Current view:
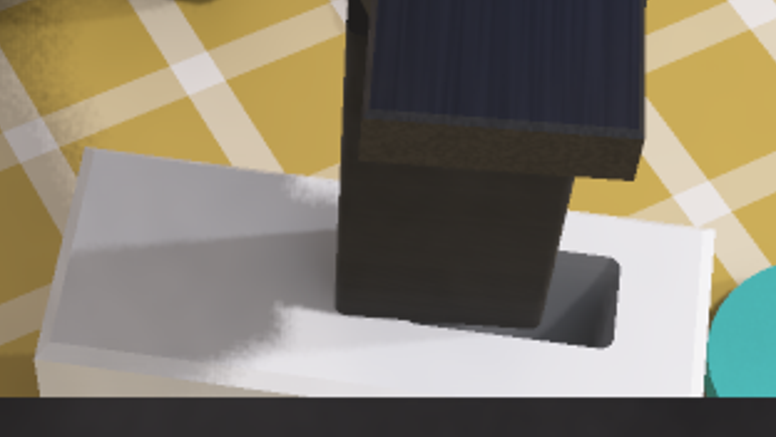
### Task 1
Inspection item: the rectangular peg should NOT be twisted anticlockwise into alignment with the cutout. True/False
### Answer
True

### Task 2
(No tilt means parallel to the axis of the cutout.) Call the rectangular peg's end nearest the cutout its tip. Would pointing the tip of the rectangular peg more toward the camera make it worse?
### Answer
No

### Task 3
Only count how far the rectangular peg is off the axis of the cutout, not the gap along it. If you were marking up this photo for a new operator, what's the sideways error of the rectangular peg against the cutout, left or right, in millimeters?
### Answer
Left, 9.5 mm
